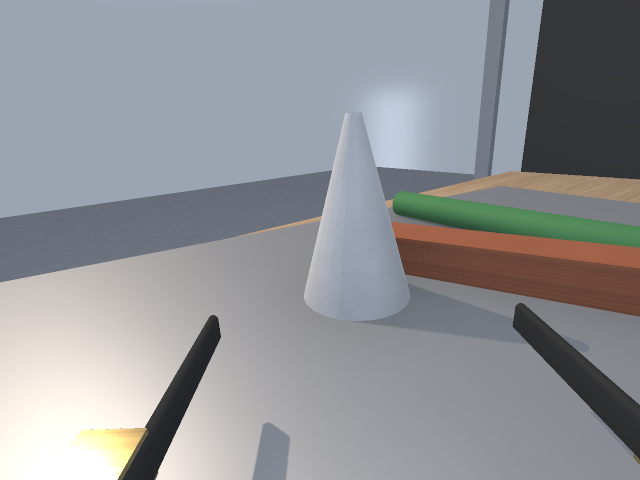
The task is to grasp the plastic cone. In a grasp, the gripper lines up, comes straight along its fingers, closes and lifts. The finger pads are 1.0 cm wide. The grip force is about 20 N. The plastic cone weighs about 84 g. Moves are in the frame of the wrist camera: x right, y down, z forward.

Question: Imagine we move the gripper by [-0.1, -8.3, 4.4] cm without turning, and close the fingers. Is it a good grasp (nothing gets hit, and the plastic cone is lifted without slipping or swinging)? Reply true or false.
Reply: false
